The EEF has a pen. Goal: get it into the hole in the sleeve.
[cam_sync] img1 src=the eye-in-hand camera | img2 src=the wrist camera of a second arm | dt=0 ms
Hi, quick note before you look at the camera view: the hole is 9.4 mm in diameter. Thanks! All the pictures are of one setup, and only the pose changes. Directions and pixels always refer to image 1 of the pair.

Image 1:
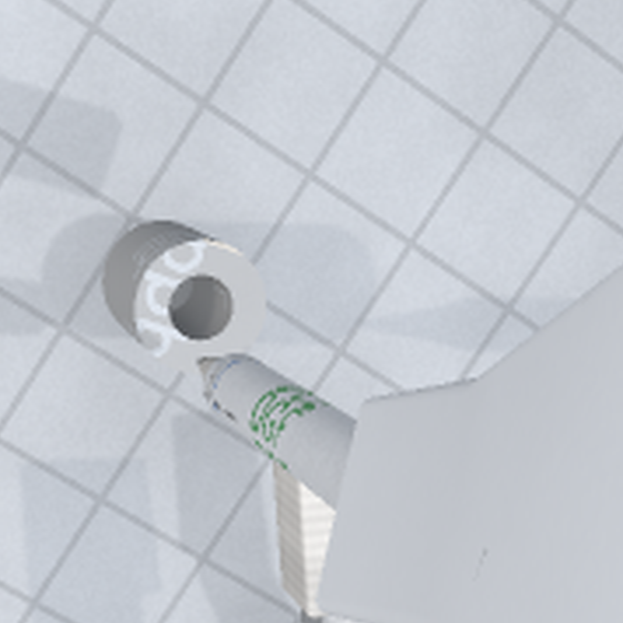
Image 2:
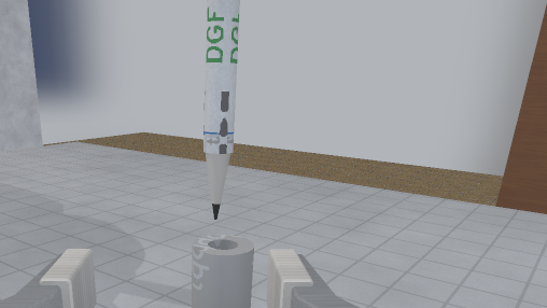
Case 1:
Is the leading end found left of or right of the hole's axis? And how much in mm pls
Left, 2.1 mm
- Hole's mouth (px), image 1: x=200, y=307

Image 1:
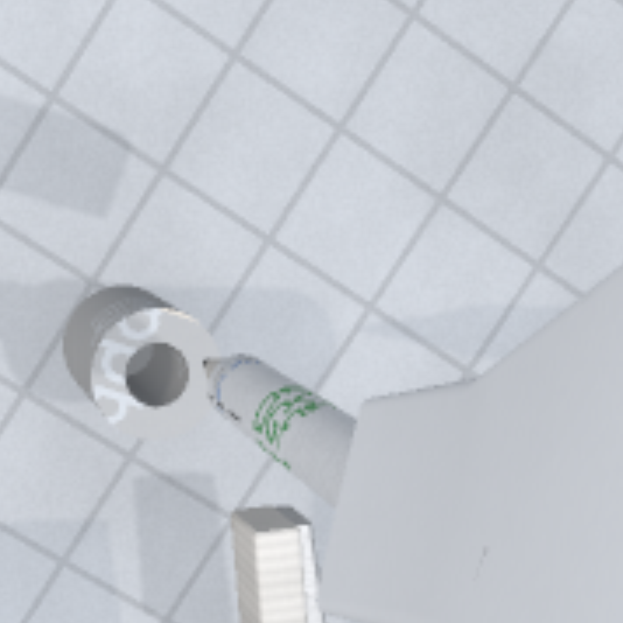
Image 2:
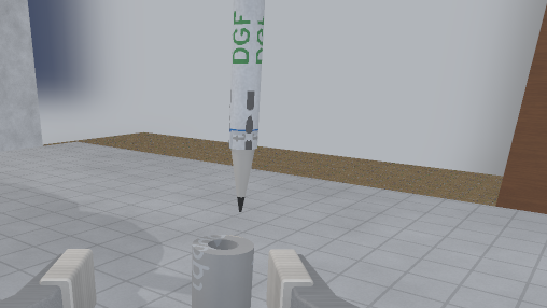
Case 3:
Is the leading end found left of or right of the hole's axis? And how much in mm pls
Right, 4.8 mm
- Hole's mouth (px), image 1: x=157, y=374

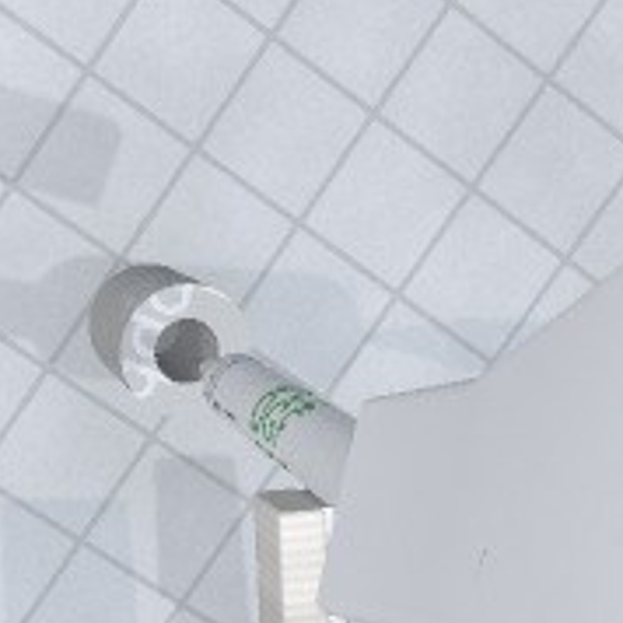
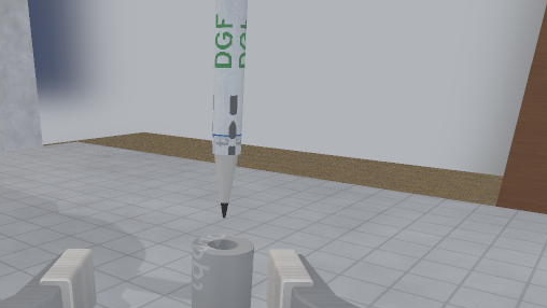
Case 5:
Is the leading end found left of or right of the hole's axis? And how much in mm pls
0.0 mm
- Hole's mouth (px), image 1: x=186, y=351

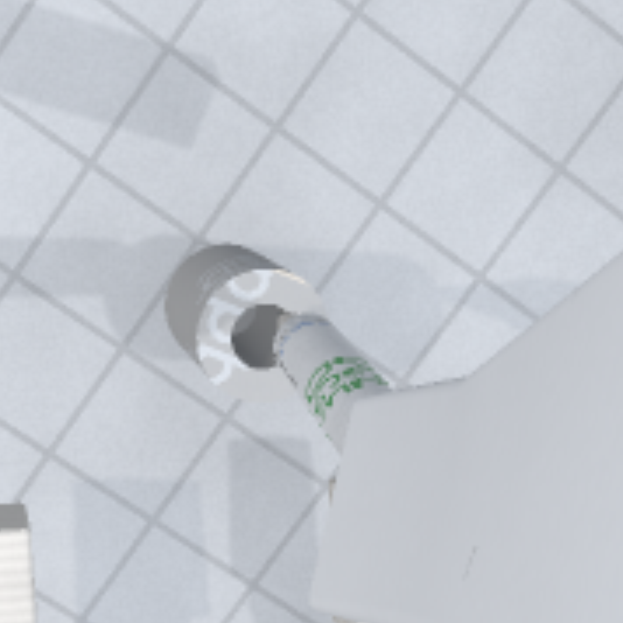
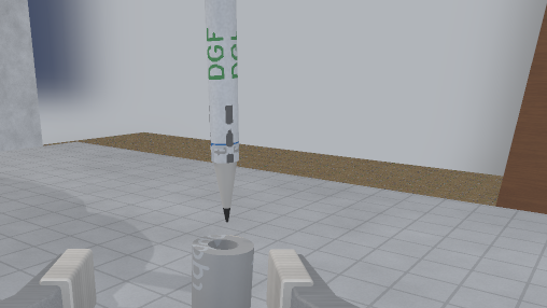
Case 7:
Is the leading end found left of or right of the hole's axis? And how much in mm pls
Right, 0.9 mm
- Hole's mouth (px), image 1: x=263, y=336
